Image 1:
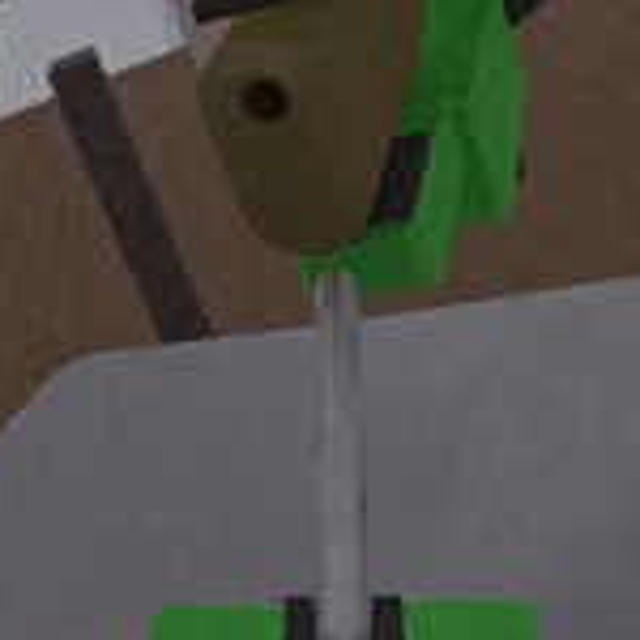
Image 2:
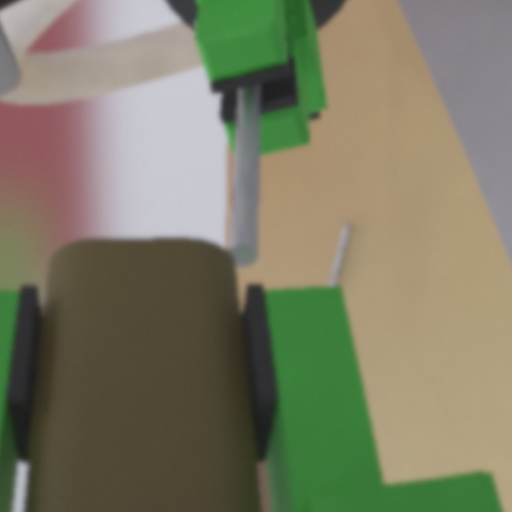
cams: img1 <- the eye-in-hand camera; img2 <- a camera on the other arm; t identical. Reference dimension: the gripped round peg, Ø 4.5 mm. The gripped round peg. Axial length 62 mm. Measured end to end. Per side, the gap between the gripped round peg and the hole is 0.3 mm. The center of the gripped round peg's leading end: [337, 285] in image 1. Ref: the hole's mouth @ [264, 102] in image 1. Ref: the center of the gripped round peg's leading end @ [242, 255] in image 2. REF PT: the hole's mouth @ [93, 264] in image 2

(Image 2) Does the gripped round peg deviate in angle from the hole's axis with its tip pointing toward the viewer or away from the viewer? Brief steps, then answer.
Tip at [242, 255]
50 mm back along its center line: [249, 97]
If it were straight, that would be at [218, 64]
The difference has a component of 31.8 px away from the viewer
At about 4.11 px/mm, that's 31.8 / 4.11 = 7.7 mm
Its tail end leans asin(7.7 / 50) = 9° that way, so its tip points toward the viewer
Final answer: toward
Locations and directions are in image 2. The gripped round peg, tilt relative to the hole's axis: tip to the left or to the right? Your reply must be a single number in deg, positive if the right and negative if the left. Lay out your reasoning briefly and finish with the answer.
Tip at [242, 255]
50 mm back along its center line: [249, 97]
If it were straight, that would be at [218, 64]
The difference has a component of 31.1 px to the right
At about 5.08 px/mm, that's 31.1 / 5.08 = 6.1 mm
Its tail end leans asin(6.1 / 50) = 7° that way, so its tip points to the left
Final answer: -7
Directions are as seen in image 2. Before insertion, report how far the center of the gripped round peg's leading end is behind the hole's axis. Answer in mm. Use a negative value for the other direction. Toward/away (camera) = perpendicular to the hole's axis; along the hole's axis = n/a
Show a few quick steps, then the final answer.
Image 2: tip at [242, 255], hole at [93, 264]
Image 1: tip at [337, 285], hole at [264, 102]
Let g be the gap along the axis, d the offset away from image 2's camera, and s the offset to the right in image 2
s ≈ 22.0 mm
In image 2 it looks 2.1 mm out along the axis: 0.75 g - 0.66 d + 0.07 s = 2.1
In image 1 it looks 16.0 mm across the axis (right is positive): 0.74 d + 0.67 s = 16.0
Solving: g = 2.2 mm, d = 1.7 mm
Final answer: 1.7
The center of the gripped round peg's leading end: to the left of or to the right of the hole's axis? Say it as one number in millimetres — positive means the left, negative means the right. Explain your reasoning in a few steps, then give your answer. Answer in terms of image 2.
Tip at [242, 255], hole at [93, 264]
Gap along the axis ≈ 2.2 mm
Pushed straight in, it lands at [244, 266]
Its miss has a component of 151.4 px to the right
Scale that way ≈ 6.89 px/mm
Offset = 151.4 / 6.89 = 22.0 mm
Final answer: -22.0
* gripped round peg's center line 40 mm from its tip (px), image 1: [342, 559]
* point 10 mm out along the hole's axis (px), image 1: [242, 146]
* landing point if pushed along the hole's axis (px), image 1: [340, 275]
